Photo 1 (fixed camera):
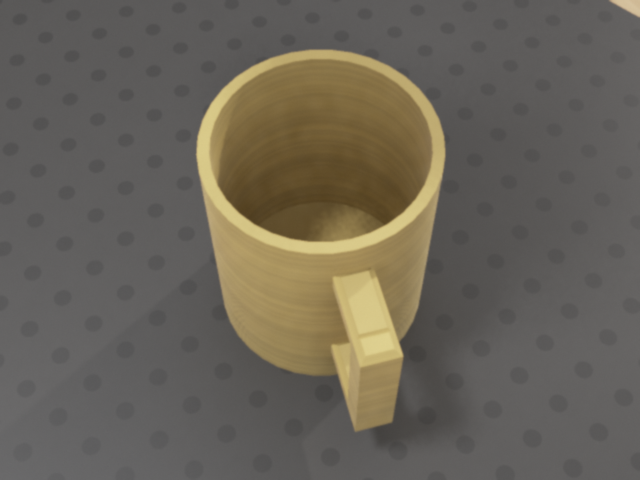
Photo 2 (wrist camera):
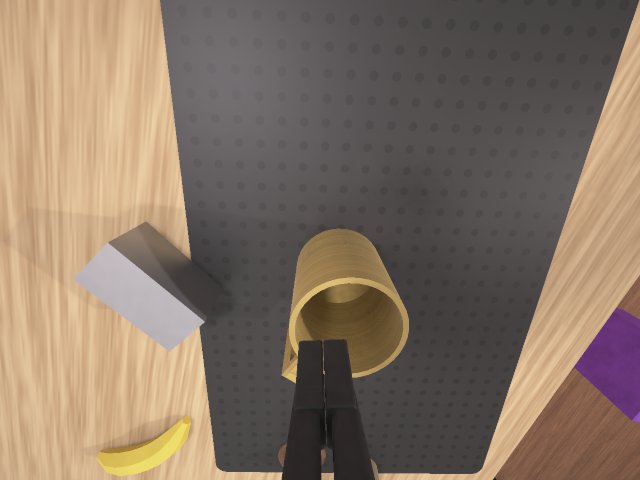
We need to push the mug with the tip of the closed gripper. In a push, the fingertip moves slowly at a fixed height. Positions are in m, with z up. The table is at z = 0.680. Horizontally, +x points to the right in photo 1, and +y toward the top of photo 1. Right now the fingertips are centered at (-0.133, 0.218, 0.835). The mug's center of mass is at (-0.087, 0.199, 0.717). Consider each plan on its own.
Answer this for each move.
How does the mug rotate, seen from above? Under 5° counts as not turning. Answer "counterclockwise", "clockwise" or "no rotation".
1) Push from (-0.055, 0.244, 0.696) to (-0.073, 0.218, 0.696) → no rotation
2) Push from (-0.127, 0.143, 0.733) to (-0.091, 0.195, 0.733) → no rotation
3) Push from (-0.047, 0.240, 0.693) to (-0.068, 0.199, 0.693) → clockwise
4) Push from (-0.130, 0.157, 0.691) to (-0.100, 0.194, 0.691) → clockwise
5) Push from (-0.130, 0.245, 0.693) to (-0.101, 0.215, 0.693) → no rotation
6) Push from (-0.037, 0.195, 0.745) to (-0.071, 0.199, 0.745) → no rotation
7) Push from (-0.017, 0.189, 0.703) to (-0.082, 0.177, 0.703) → clockwise
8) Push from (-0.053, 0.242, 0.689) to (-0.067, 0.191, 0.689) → clockwise
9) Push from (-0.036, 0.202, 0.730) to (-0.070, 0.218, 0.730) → counterclockwise
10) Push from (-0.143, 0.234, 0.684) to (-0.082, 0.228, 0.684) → clockwise
